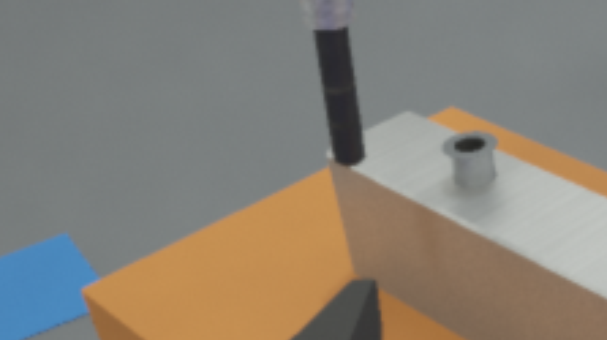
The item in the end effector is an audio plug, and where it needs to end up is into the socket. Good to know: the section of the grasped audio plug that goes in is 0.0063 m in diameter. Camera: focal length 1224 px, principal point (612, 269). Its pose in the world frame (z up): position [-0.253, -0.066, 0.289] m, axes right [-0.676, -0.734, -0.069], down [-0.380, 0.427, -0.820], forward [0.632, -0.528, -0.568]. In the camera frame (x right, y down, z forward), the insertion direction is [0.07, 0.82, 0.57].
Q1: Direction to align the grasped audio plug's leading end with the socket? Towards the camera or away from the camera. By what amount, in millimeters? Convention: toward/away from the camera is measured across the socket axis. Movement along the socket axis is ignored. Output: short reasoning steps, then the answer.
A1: Tip at (350, 161), socket at (470, 144)
Gap along the axis ≈ 9.4 mm
Pushed straight in, it lands at (359, 201)
Its miss has a component of 37.0 px towards the camera
Scale that way ≈ 2.3 px/mm
Offset = 37.0 / 2.3 = 16.1 mm
So: 16.1 mm away

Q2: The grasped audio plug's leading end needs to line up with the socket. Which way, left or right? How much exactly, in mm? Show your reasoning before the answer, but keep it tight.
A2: Tip at (350, 161), socket at (470, 144)
Gap along the axis ≈ 9.4 mm
Pushed straight in, it lands at (359, 201)
Its miss has a component of 119.2 px left
Scale that way ≈ 4.78 px/mm
Offset = 119.2 / 4.78 = 24.9 mm
So: 24.9 mm right

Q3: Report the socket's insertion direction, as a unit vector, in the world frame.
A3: [0.00, 0.00, -1.00]

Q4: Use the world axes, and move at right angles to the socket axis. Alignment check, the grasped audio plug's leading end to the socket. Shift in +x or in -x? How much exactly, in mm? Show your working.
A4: Move right ≈ 24.9 mm, along [-0.50, -0.87, 0.00]
Move away from the camera ≈ 16.1 mm, along [0.87, -0.50, 0.00]
x: 24.9 × -0.5 + 16.1 × 0.87 = 1.6 mm
So: 1.6 mm +x

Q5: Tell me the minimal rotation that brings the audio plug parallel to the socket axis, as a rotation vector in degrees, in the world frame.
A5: [-3, 2, 0]

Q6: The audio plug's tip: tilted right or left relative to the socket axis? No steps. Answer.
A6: left

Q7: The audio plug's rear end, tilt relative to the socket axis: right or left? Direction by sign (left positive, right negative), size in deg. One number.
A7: -3

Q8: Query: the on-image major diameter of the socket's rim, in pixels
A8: 32

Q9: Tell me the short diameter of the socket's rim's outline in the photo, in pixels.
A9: 15

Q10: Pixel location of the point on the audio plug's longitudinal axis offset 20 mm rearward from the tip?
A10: (336, 69)

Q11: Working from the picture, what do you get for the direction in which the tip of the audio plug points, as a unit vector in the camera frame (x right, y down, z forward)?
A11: [0.01, 0.83, 0.56]
